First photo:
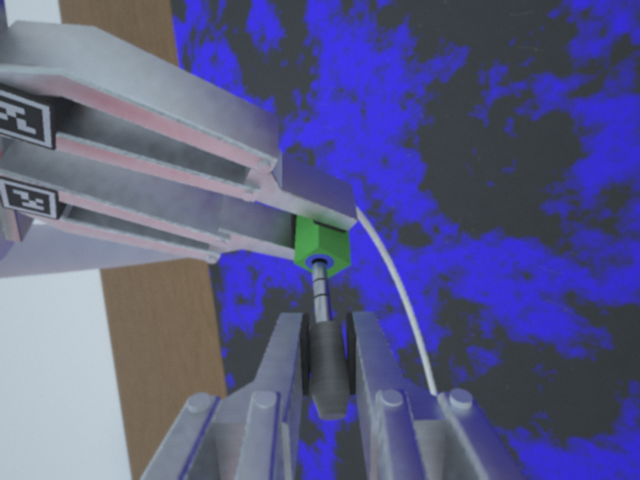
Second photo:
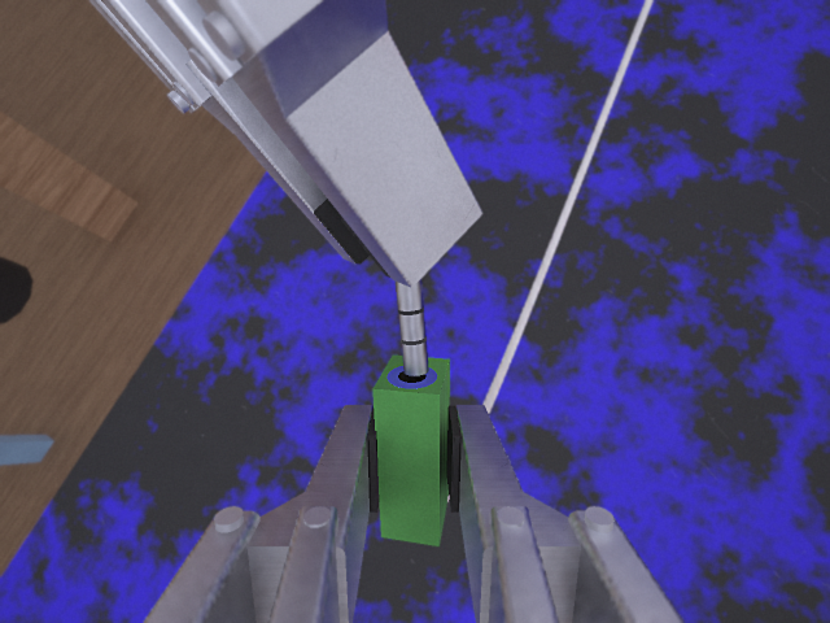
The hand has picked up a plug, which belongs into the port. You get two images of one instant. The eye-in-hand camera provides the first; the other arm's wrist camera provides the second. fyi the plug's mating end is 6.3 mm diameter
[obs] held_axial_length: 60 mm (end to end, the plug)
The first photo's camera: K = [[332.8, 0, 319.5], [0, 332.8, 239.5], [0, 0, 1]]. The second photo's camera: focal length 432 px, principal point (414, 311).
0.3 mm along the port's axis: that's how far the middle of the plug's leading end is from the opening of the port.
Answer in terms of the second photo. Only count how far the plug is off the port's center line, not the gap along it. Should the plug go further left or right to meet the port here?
left

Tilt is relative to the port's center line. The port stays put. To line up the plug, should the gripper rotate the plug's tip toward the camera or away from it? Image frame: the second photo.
Rotate the tip 3.1° away from the camera.

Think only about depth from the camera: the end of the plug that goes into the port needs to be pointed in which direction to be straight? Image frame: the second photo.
Away from the camera

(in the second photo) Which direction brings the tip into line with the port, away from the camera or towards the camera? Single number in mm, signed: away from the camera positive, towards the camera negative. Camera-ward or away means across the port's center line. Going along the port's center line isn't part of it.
-0.4

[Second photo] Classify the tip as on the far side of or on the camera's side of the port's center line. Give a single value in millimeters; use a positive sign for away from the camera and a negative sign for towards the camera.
0.4

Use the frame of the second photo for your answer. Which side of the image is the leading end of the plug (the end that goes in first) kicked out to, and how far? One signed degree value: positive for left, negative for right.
-3.8°

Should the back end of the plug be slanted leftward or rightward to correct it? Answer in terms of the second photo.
It should be slanted rightward.

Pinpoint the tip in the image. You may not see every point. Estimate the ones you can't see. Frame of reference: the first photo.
(319, 264)

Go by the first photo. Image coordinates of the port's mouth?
(319, 262)

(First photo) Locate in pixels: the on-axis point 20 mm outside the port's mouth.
(319, 304)

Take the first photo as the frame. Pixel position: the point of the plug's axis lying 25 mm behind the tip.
(324, 316)

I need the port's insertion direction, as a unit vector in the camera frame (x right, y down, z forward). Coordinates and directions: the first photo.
[0.00, -0.78, 0.63]

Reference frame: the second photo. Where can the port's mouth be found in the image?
(412, 376)

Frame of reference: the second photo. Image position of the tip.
(416, 374)

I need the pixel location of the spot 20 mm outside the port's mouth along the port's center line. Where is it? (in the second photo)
(410, 300)

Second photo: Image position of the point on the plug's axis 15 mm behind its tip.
(411, 317)

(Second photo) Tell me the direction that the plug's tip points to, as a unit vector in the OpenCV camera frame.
[0.09, 0.96, 0.28]

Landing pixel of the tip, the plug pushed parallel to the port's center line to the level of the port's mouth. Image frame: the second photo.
(416, 375)

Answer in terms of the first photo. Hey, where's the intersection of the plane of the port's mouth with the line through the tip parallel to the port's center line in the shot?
(319, 264)
